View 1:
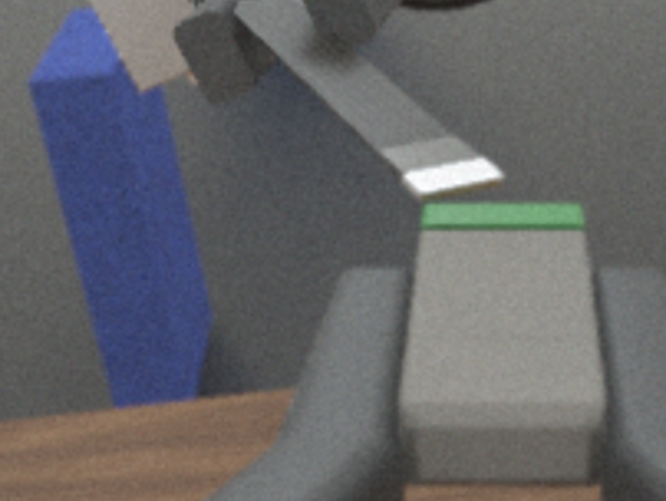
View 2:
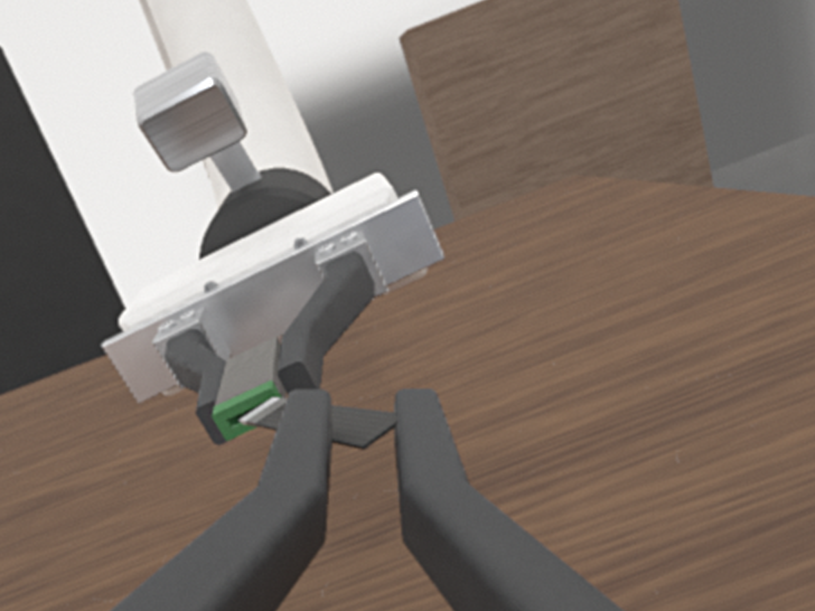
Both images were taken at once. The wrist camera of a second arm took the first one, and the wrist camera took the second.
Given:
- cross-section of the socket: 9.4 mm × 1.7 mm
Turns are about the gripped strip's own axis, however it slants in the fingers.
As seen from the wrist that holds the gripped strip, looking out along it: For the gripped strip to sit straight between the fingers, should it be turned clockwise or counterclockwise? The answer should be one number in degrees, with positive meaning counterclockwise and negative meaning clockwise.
-31

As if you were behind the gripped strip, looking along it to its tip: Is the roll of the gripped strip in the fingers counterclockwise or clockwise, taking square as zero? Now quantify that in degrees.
Counterclockwise, 31°

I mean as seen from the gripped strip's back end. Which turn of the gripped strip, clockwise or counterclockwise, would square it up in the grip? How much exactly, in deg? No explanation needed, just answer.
Clockwise, 31°
